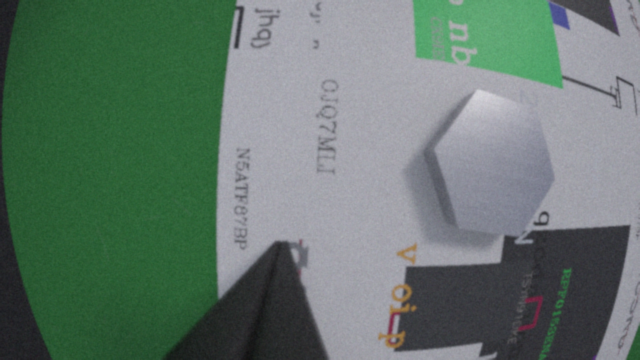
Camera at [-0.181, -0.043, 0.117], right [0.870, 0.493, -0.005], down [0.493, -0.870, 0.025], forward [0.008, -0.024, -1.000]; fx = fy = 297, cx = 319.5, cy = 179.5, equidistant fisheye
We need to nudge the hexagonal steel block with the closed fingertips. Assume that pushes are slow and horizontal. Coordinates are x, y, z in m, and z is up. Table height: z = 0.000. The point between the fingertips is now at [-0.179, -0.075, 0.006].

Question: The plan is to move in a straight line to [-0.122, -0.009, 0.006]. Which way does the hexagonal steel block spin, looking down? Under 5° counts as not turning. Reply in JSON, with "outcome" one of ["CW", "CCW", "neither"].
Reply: {"outcome": "neither"}
